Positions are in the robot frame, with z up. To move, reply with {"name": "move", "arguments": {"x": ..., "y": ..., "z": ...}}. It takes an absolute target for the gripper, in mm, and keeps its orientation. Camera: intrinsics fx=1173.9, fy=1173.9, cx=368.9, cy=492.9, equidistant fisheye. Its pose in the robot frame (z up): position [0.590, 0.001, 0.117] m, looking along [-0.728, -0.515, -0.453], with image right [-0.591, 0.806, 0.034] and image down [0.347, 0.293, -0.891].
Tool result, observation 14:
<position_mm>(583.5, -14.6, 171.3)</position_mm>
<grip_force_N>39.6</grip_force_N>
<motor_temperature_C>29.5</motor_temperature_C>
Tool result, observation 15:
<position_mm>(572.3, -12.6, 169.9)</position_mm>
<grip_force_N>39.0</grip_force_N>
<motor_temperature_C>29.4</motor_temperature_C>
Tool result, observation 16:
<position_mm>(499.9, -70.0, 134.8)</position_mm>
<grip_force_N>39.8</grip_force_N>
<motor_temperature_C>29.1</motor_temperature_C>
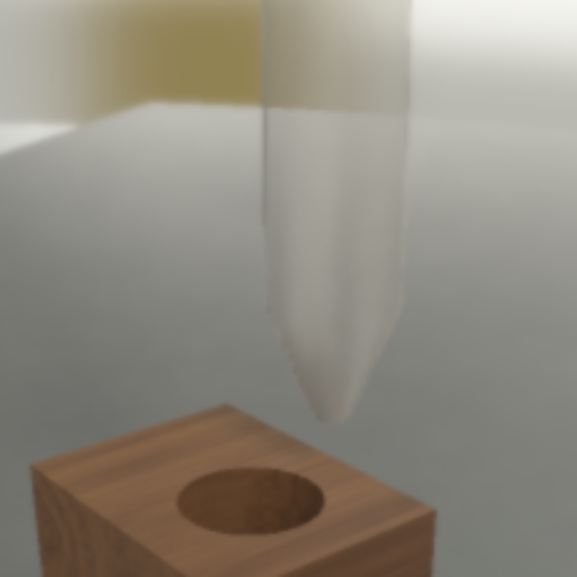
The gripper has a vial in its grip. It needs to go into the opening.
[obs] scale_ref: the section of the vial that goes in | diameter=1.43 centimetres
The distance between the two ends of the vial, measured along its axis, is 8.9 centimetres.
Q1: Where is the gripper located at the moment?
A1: (499.9, -70.0, 134.8)
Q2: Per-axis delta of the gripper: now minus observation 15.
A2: (-72.4, -57.4, -35.1)
